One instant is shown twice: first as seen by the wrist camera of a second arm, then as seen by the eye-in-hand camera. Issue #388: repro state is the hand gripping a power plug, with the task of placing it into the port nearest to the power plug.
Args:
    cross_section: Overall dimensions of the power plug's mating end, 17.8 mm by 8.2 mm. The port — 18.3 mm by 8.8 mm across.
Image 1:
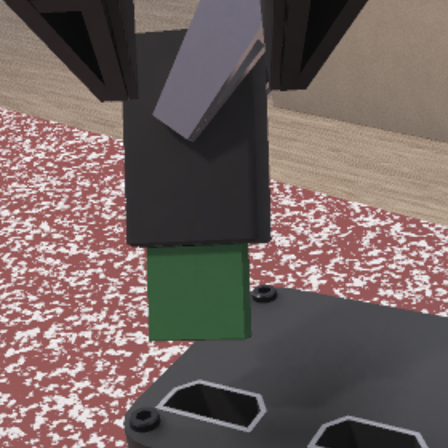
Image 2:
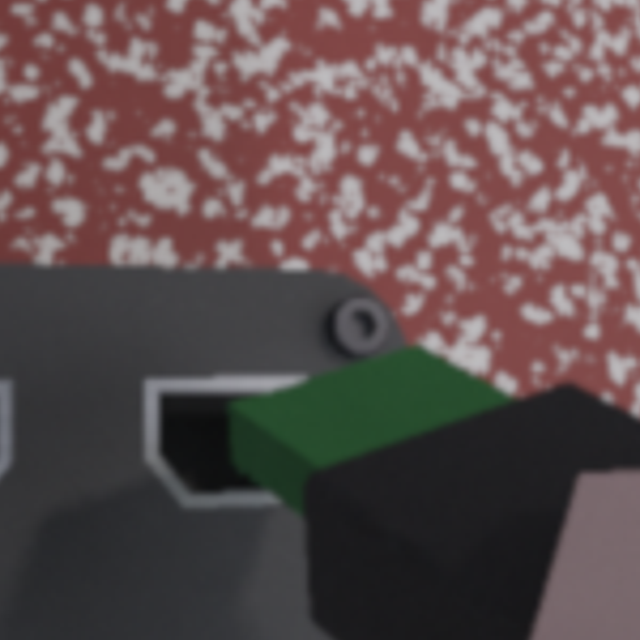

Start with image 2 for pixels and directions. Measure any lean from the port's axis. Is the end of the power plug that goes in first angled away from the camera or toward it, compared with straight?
toward

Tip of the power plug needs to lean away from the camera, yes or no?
Yes

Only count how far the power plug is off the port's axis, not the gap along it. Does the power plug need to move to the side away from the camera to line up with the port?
No

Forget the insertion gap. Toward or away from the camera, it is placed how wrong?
Too far away from the camera

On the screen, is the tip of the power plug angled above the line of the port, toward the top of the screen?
Yes

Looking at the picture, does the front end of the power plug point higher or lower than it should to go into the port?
higher

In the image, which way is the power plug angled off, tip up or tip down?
Tip up

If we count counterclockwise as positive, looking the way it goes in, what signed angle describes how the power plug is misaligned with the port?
15°
